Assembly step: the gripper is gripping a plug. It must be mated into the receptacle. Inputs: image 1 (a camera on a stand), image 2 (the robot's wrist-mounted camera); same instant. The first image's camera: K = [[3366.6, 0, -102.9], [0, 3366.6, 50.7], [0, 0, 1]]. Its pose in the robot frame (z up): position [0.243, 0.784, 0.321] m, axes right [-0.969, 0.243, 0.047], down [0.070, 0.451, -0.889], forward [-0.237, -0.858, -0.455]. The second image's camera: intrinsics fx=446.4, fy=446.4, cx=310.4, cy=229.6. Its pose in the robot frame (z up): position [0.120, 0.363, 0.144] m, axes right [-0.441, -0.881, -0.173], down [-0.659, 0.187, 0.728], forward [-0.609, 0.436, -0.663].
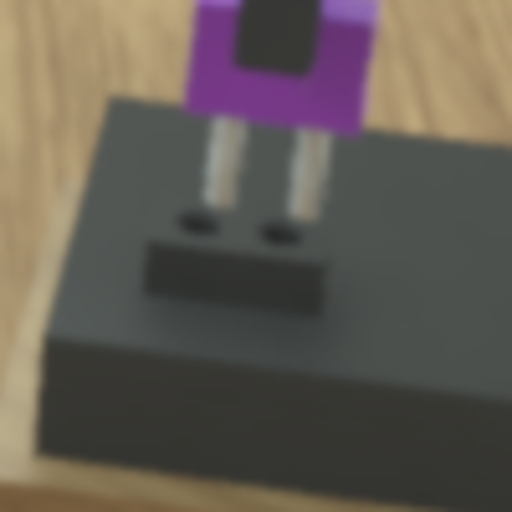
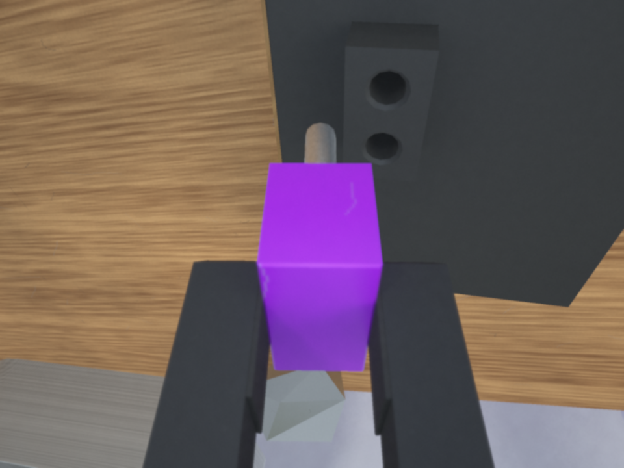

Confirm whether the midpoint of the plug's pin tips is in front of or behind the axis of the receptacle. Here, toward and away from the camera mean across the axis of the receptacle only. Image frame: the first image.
In front

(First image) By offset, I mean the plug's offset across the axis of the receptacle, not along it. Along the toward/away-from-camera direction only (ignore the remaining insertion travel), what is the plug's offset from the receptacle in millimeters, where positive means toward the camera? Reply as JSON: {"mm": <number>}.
{"mm": 10.1}

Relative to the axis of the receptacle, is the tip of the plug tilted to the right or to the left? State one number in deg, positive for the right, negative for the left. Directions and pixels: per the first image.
-1

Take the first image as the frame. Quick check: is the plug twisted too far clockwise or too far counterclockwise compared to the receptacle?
clockwise

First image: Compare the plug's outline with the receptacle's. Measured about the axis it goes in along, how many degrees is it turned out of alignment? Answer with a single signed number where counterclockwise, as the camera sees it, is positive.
-2 degrees

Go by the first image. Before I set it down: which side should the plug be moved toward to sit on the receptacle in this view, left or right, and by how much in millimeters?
Left, 2.8 millimeters

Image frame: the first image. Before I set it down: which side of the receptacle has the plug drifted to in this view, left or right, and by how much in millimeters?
Right, 2.8 millimeters

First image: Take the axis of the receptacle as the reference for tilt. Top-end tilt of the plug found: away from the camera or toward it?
The top end is tilted 9° away from the camera.

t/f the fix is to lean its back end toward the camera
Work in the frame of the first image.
true

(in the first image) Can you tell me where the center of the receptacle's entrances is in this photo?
[241, 228]

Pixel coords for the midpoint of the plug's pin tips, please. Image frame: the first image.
[263, 207]

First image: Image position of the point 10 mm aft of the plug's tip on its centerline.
[271, 141]

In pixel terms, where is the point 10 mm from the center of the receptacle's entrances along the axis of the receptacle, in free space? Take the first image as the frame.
[247, 168]

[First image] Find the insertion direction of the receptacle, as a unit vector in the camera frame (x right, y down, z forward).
[-0.05, 0.89, 0.45]

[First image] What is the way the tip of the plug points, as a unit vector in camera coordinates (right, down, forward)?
[-0.08, 0.95, 0.31]

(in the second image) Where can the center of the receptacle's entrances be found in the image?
[384, 121]

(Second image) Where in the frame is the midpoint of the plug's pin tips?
[320, 164]

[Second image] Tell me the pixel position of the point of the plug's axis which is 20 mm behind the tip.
[319, 255]

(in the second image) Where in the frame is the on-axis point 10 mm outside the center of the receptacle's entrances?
[380, 156]

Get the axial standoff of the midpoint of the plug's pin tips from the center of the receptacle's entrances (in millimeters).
9.5 mm

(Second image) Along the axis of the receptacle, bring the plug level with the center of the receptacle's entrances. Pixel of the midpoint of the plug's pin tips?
[328, 132]

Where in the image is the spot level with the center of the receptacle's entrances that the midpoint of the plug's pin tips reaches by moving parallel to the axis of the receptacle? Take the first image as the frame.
[256, 264]

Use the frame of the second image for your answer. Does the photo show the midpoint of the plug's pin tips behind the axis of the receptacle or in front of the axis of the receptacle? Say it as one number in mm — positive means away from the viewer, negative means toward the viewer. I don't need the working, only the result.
4.3

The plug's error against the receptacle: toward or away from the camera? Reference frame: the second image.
Away

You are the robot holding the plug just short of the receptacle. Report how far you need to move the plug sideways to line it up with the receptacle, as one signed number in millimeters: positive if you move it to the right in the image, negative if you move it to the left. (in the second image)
+9.6 mm

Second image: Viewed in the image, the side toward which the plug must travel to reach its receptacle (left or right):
Right
